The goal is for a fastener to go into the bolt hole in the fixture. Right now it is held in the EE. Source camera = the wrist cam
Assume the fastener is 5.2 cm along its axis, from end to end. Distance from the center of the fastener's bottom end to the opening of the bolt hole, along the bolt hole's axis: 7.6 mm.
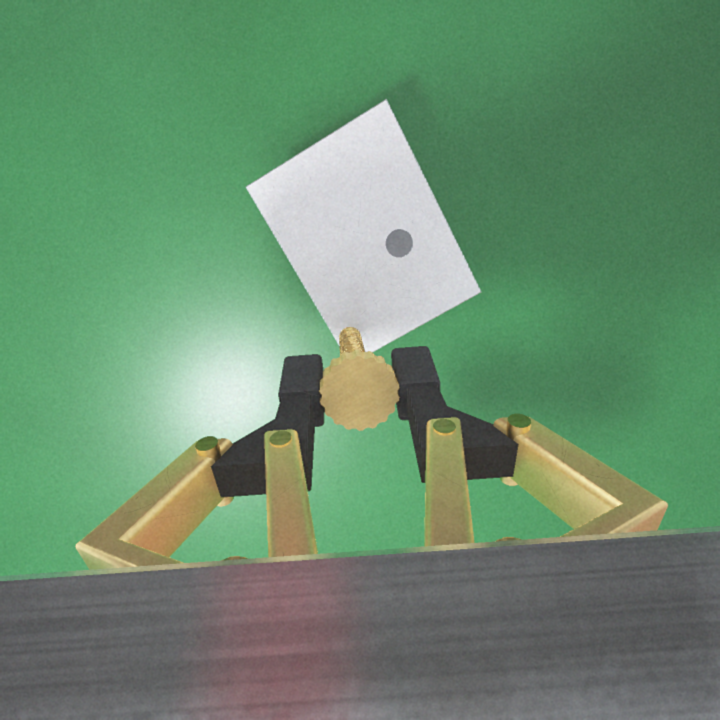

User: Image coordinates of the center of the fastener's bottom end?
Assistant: [349, 337]
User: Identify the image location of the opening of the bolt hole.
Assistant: [399, 243]
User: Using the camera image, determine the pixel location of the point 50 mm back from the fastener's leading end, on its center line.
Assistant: [359, 390]
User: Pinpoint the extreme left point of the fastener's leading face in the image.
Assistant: [338, 337]
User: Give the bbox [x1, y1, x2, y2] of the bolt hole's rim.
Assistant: [385, 229, 413, 257]
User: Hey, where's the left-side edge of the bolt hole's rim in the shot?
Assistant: [385, 243]
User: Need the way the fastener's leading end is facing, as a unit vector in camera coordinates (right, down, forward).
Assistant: [-0.05, -0.32, 0.95]
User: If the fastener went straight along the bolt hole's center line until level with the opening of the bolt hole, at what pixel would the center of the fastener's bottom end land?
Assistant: [349, 333]
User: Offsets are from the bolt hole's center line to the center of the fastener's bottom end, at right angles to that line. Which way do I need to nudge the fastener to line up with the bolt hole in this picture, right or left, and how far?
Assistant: Right, 17.1 mm
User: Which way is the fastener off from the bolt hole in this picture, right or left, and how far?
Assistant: Left, 17.1 mm
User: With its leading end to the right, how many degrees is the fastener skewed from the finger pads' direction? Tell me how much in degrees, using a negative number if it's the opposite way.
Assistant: -2
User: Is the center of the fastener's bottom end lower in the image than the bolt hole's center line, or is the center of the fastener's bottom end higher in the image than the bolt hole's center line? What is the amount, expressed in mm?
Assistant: Lower, 31.4 mm
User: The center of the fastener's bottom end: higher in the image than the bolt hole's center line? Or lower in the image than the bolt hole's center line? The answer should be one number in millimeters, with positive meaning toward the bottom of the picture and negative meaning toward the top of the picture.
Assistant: 31.4
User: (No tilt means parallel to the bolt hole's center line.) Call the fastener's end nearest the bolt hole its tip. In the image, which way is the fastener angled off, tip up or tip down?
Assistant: Tip up
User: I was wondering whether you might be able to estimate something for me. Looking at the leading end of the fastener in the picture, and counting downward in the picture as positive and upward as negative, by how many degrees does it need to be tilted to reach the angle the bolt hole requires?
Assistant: +4°
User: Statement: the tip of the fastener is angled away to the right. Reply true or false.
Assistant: false
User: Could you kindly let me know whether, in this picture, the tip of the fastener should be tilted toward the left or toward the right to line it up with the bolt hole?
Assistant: The tip should be tilted toward the right.
